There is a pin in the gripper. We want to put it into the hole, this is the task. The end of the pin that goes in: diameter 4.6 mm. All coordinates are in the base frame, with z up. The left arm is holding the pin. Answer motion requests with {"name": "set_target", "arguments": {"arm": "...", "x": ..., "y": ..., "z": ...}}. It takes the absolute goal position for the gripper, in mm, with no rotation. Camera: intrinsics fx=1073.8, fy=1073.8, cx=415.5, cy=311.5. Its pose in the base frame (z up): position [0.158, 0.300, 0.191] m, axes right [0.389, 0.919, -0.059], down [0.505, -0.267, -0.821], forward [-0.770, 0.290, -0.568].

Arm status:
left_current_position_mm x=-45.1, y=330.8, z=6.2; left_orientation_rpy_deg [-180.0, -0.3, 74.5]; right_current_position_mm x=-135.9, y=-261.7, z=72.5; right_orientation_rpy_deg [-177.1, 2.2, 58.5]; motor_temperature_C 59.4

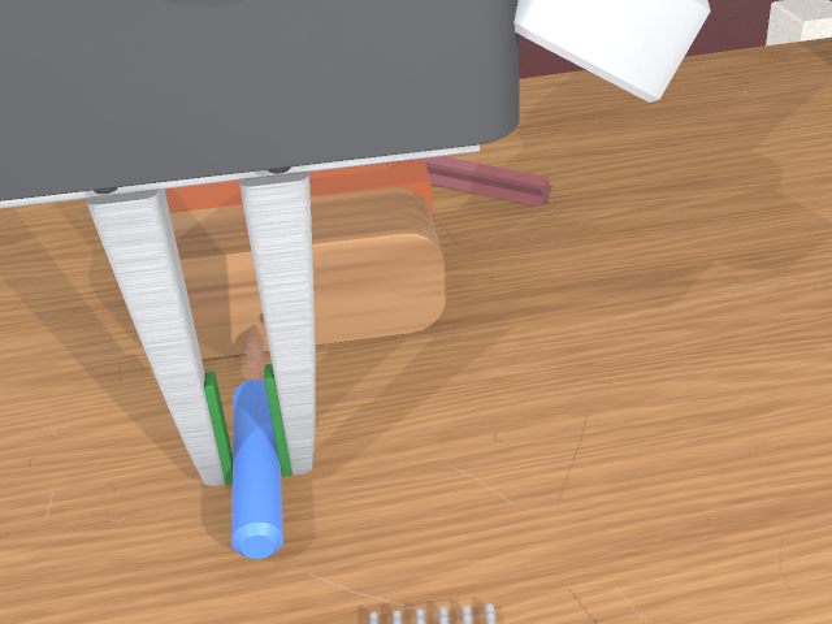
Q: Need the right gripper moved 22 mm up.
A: {"name": "set_target", "arguments": {"arm": "right", "x": -135.9, "y": -261.7, "z": 94.5}}

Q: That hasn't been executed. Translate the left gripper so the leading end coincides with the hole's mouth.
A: {"name": "set_target", "arguments": {"arm": "left", "x": -44.1, "y": 335.0, "z": 8.1}}

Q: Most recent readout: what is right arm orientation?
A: [-177.1, 2.2, 58.5]
